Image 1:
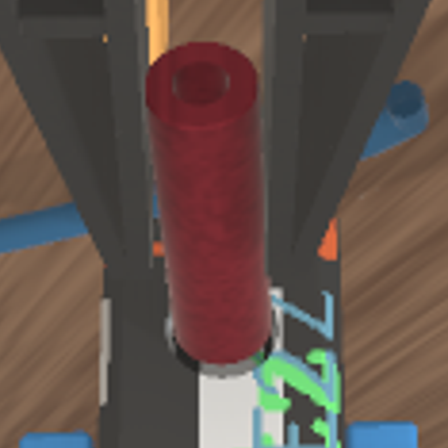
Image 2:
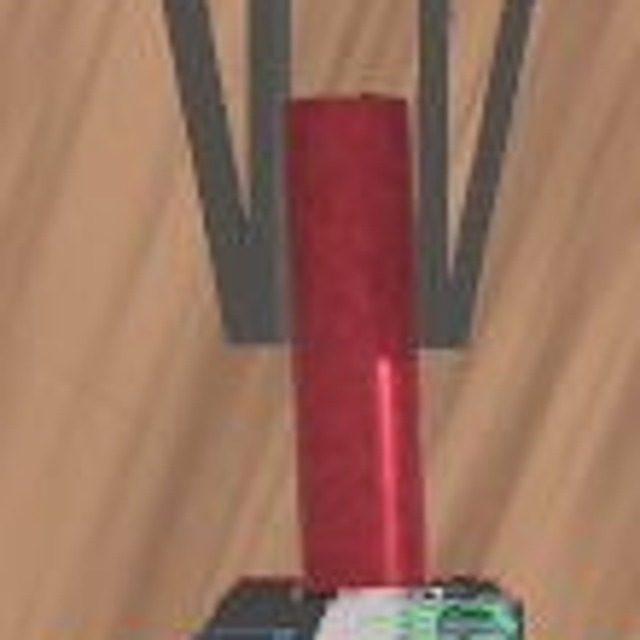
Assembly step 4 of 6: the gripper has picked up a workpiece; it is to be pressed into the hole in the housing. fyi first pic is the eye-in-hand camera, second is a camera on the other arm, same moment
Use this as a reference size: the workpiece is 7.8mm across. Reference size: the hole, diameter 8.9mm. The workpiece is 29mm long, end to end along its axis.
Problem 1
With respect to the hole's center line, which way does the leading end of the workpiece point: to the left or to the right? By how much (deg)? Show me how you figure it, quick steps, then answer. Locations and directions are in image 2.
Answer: Leading end at (364, 586)
20 mm back along its center line: (350, 247)
If it were straight, that would be at (366, 246)
The difference has a component of 15.7 px to the left
At about 17.0 px/mm, that's 15.7 / 17.0 = 0.9 mm
Its back end leans asin(0.9 / 20) = 3° that way, so its leading end points to the right
=> 3° right
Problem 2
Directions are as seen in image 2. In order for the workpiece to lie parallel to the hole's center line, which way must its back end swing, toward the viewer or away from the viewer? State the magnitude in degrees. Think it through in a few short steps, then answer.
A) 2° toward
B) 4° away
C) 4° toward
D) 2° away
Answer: If it were straight, the workpiece would be seen about 83° from end-on
It's seen about 87° from end-on
Its back end leans 87 - 83 = 4° away from the viewer, so its leading end points toward the viewer
=> C
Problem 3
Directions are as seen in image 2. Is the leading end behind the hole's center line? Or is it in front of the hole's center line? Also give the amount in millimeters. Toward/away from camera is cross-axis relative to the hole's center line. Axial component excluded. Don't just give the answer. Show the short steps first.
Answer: Image 2: leading end at (364, 586), hole at (364, 594)
Image 1: leading end at (222, 323), hole at (222, 328)
Let g be the gap along the axis, d the offset away from image 2's camera, and s the offset to the right in image 2
s ≈ 0.0 mm
In image 2 it looks 0.5 mm out along the axis: 0.99 g + 0.12 d = 0.5
In image 1 it looks 0.4 mm out along the axis: 0.49 g + 0.87 d + 0.03 s = 0.4
Solving: g = 0.5 mm, d = 0.2 mm
=> 0.2 mm behind
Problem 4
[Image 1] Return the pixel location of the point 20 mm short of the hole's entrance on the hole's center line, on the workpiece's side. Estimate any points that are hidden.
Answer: (222, 186)
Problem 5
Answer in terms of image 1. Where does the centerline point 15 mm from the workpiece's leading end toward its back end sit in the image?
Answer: (212, 207)
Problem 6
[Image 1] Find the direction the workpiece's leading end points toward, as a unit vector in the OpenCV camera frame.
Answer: [0.06, 0.53, 0.84]
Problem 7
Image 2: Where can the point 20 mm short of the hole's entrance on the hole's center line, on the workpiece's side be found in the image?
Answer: (365, 255)
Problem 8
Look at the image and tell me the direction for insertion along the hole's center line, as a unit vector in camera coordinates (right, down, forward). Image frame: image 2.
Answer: [-0.01, 0.99, 0.16]
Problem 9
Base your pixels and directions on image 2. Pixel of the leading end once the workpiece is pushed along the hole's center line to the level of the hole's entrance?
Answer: (364, 594)
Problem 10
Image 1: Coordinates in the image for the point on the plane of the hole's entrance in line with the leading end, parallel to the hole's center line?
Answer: (222, 326)
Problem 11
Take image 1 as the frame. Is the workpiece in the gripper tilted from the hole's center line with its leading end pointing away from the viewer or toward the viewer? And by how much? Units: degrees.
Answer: 4° toward
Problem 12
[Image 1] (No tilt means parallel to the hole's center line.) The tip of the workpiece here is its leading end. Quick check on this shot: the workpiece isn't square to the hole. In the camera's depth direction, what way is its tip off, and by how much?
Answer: Toward the camera, 4°
